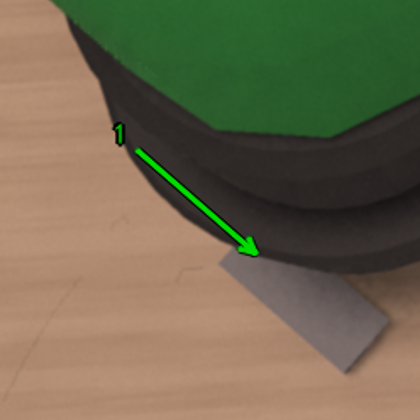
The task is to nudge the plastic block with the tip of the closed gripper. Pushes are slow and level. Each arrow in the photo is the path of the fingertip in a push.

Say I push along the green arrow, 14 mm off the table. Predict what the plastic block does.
It slides along with almost no turn.
